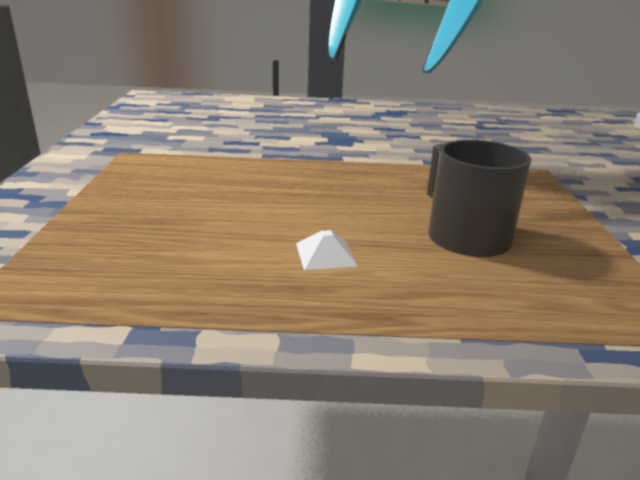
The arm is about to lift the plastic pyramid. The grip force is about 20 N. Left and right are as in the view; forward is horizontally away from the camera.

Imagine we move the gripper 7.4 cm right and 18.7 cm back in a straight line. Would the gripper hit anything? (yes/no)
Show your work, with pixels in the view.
Path of the gripper's tip: (377, 64) to (492, 112)
Height above the table: 14.3 cm to 14.3 cm
Nothing is in the way.
Answer: no
